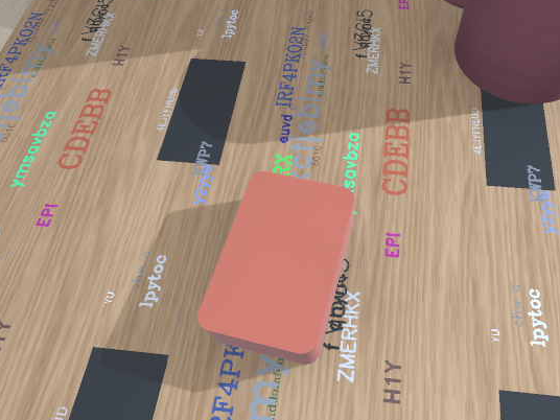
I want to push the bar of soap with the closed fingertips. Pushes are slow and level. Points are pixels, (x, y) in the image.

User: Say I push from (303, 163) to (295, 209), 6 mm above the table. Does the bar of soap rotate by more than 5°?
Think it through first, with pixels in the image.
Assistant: In the image, it goes mostly down.
The center of mass is at (283, 263). Projected to the push's height, it's at (284, 267).
The push's line passes through the center of mass.
Pushing down, through the center of mass, slides it with almost no turn.
Answer: No
